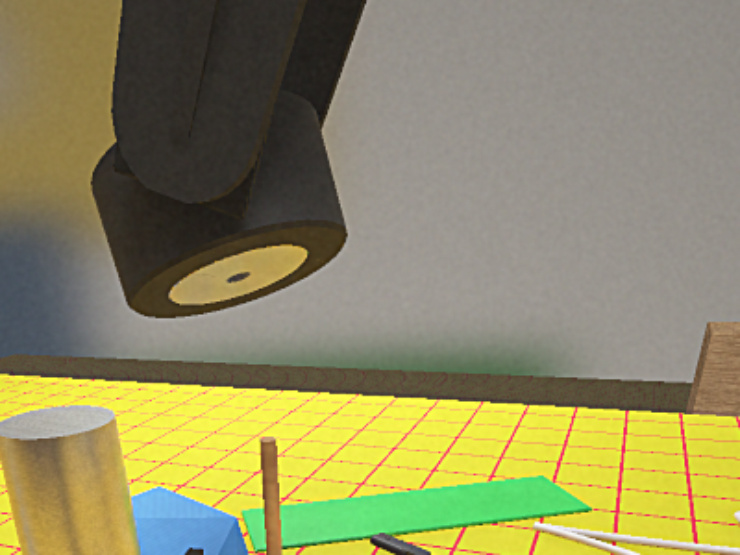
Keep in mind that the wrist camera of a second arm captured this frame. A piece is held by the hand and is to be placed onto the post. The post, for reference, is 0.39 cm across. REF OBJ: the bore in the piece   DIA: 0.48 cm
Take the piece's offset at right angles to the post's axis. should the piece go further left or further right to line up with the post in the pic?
further right

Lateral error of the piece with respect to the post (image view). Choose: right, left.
Left

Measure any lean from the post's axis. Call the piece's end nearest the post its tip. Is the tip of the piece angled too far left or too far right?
Too far right

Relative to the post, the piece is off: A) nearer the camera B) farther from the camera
A

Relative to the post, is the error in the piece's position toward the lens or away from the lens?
Toward the lens

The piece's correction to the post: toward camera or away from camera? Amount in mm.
Away from camera, 6.9 mm.

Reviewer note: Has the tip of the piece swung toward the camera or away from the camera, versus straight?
The tip has swung 20.3° toward the camera.

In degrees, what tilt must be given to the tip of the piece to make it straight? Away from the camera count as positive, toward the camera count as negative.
+20.3°

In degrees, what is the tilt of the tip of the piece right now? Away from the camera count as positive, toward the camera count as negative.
-20.3°
